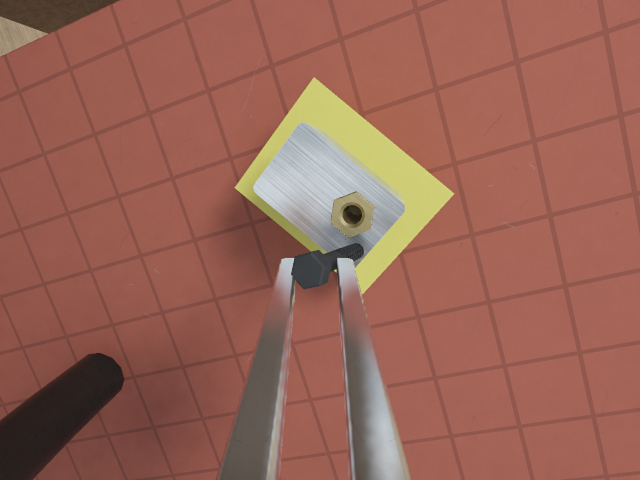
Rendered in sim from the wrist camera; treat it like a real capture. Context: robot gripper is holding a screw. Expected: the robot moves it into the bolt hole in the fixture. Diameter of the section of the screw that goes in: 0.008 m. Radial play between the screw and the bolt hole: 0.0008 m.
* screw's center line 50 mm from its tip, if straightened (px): [344, 282]
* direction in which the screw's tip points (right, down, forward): [0.41, -0.11, 0.91]
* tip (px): [356, 251]
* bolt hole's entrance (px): [351, 215]
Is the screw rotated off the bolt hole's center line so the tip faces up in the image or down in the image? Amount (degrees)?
down, 5°
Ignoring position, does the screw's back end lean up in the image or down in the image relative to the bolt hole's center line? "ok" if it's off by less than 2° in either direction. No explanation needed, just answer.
up
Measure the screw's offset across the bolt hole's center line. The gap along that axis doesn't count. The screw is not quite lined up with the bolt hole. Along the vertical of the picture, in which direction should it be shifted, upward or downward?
Upward
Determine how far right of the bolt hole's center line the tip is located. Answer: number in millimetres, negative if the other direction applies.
+2.8
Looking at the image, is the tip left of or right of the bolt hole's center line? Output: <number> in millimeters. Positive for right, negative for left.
+2.8
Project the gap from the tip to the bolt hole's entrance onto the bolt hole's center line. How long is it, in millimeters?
Can't tell exactly when looking along the axis: about 0 to 18 mm. A side view would help.
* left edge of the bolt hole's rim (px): [341, 214]
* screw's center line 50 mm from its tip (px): [312, 269]
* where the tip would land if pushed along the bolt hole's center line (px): [357, 249]
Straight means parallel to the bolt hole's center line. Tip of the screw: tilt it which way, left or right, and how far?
14° to the left
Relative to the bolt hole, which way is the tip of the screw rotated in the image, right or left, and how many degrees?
Right, 14 degrees
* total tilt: 15°
